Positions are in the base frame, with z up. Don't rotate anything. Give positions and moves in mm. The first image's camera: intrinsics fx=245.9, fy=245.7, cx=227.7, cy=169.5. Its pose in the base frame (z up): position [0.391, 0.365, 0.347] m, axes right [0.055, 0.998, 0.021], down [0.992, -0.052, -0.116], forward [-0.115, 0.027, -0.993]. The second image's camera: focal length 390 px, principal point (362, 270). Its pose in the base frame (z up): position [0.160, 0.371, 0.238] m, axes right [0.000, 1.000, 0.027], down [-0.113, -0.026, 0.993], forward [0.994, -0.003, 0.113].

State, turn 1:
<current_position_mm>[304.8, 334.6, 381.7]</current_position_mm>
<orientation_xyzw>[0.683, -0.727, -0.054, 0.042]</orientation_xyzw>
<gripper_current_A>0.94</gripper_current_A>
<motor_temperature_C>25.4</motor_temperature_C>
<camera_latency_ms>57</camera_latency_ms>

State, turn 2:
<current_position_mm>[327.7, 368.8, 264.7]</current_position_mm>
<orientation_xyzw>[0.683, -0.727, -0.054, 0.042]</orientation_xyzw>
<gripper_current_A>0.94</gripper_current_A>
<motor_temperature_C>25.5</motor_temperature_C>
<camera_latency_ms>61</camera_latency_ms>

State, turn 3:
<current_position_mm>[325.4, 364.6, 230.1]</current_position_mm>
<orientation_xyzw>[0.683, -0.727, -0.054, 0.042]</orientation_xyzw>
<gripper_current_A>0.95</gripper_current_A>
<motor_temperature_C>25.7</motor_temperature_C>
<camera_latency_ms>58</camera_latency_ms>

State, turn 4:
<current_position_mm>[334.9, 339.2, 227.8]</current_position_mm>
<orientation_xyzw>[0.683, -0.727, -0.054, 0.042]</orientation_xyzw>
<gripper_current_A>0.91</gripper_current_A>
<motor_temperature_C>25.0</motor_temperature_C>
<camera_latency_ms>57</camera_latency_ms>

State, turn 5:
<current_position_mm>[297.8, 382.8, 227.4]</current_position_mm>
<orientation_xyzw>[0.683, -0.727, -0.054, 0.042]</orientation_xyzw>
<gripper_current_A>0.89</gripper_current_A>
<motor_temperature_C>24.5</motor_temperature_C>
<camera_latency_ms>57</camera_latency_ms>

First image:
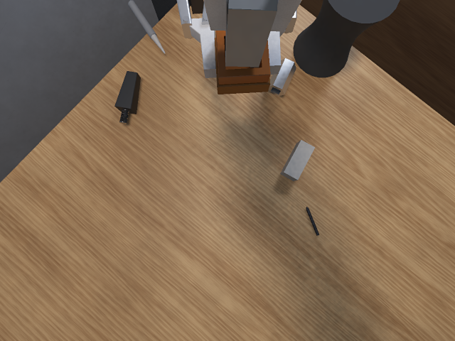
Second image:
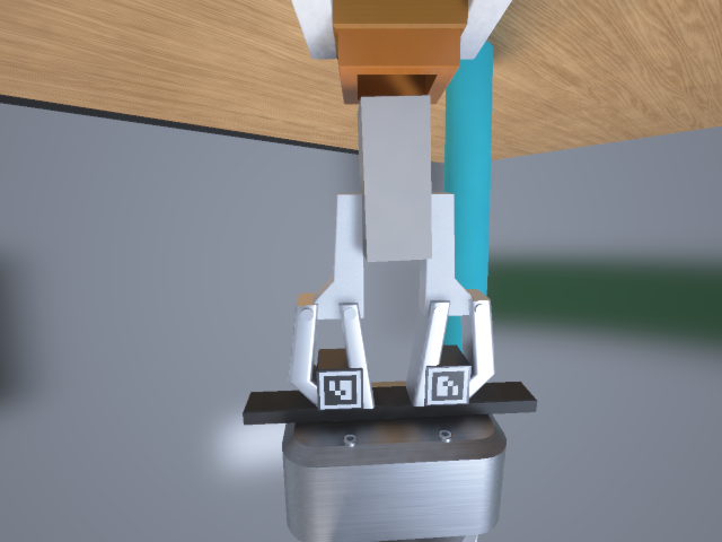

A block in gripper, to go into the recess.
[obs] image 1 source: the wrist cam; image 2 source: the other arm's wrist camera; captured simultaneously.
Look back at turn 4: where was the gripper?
[334.9, 339.2, 227.8]
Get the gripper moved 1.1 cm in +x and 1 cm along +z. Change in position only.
[11.0, 0.0, 10.0]
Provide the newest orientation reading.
[0.683, -0.727, -0.054, 0.042]
